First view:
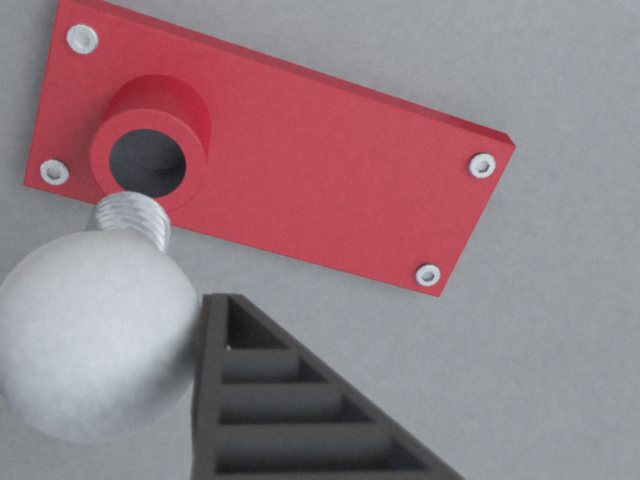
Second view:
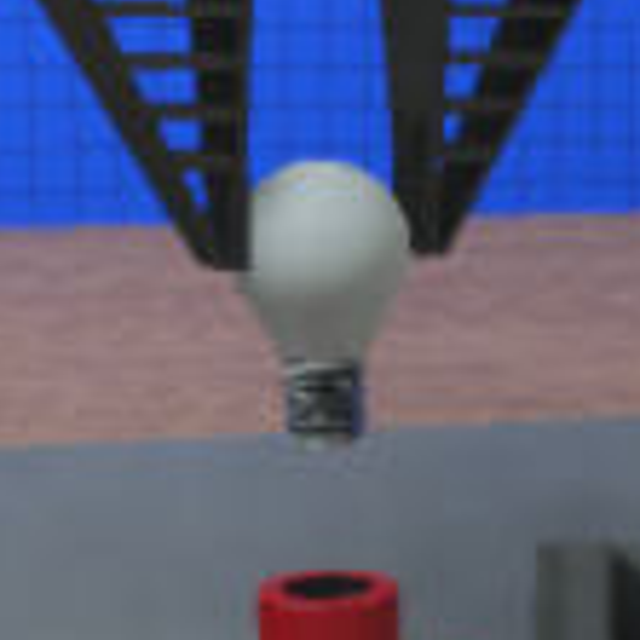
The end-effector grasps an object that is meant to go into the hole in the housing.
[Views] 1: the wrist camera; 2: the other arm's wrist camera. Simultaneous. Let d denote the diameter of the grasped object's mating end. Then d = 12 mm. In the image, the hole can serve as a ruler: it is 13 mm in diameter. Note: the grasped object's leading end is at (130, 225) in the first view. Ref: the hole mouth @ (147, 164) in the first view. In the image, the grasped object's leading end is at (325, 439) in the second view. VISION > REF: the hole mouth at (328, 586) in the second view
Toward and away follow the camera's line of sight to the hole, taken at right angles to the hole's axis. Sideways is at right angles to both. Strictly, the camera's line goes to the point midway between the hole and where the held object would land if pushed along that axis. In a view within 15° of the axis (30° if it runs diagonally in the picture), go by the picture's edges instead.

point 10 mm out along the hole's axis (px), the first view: (140, 190)
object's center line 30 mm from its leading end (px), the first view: (93, 353)
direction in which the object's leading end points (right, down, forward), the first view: [-0.07, -0.50, 0.86]
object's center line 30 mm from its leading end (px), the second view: (320, 225)
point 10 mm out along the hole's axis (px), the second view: (327, 518)
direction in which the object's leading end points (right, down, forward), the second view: [-0.01, 0.98, 0.18]
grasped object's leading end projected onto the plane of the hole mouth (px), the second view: (327, 586)
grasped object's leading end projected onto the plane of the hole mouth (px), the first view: (147, 165)

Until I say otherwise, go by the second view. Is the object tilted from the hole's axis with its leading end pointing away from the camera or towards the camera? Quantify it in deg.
0°

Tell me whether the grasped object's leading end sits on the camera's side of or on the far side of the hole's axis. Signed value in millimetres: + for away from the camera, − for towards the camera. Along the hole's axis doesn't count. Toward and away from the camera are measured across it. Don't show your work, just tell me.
0.2

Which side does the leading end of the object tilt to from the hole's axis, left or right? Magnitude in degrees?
0°
